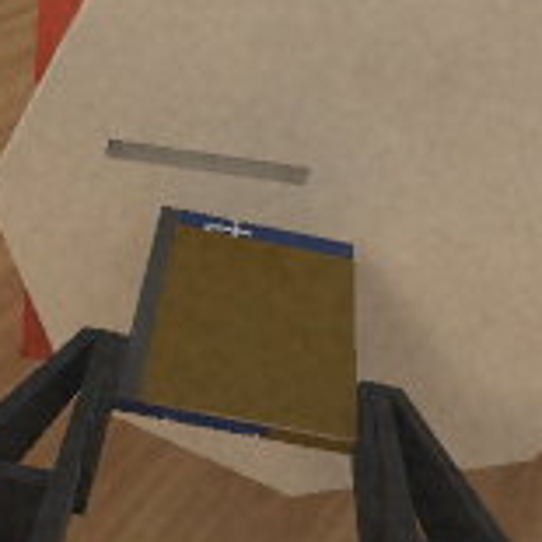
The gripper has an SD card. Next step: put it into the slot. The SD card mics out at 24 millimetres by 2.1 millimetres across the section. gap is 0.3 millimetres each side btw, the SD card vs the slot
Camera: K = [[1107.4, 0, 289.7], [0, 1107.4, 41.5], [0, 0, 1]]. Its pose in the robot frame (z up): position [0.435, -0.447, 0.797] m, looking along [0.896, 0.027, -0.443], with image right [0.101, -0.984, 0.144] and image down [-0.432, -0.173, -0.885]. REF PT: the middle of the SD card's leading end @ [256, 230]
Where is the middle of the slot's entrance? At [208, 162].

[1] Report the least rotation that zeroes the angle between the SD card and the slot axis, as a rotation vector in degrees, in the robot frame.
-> [0, 0, 0]

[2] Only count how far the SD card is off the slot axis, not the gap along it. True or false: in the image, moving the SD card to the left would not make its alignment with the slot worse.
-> True

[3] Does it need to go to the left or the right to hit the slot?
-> left

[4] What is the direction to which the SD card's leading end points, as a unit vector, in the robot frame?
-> [1.00, 0.06, 0.00]

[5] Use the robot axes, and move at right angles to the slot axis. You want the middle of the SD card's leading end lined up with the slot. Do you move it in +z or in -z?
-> +z

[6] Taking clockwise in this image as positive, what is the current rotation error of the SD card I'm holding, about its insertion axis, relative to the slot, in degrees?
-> +4°

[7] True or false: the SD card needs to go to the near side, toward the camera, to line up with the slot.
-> True

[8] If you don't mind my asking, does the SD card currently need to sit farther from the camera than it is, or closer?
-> closer

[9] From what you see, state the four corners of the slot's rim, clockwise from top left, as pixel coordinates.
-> [108, 138], [309, 167], [306, 186], [106, 157]

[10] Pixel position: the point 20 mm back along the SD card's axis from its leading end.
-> [244, 342]

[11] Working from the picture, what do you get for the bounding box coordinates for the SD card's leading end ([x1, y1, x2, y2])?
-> [159, 204, 353, 256]

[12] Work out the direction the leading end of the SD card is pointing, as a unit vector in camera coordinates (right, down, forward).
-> [0.04, -0.44, 0.90]

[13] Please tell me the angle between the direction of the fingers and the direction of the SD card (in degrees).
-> 12°

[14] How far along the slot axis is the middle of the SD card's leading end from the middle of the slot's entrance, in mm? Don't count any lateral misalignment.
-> 2.0 mm

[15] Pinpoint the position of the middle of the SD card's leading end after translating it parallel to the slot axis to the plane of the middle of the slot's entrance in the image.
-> [257, 221]

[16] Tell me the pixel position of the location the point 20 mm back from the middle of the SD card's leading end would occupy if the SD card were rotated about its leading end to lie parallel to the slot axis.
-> [244, 342]
